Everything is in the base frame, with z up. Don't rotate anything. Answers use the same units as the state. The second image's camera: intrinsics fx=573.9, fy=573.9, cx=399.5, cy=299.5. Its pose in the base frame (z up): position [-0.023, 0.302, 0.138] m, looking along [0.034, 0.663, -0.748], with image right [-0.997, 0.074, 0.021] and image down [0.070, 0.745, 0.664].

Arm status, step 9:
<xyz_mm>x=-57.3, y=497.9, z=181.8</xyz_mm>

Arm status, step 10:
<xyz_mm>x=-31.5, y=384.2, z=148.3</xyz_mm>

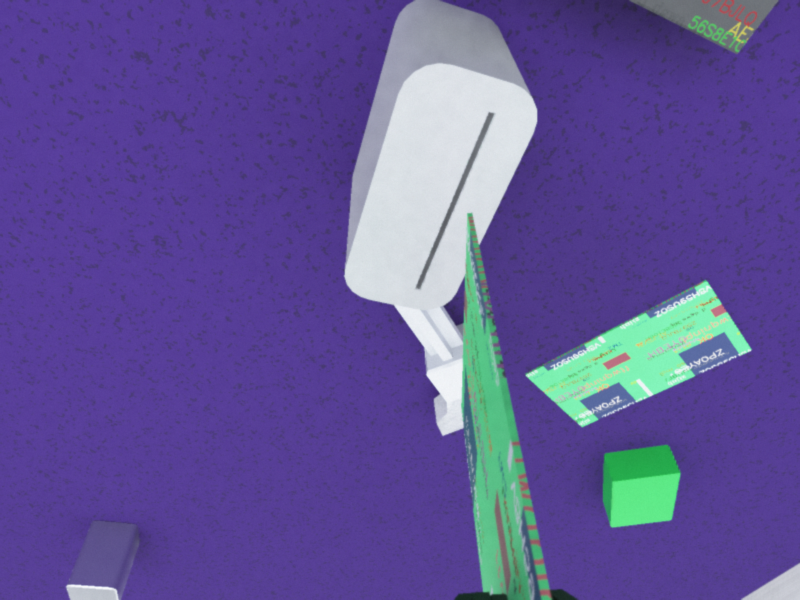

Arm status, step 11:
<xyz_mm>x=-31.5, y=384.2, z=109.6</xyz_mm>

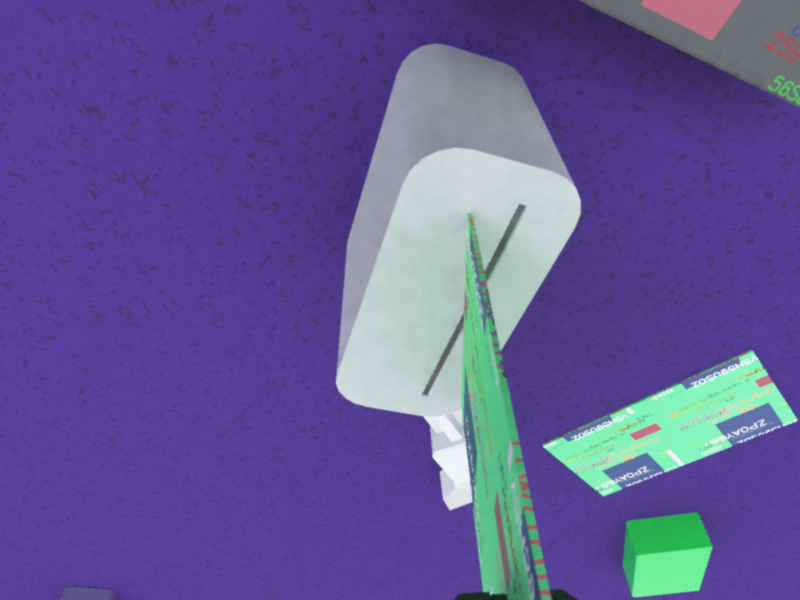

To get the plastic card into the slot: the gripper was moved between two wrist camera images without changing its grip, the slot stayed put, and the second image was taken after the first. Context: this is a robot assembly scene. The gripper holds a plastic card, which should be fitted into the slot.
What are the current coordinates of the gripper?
x=-31.5, y=384.2, z=109.6

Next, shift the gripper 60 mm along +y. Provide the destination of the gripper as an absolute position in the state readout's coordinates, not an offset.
x=-31.5, y=444.2, z=109.6
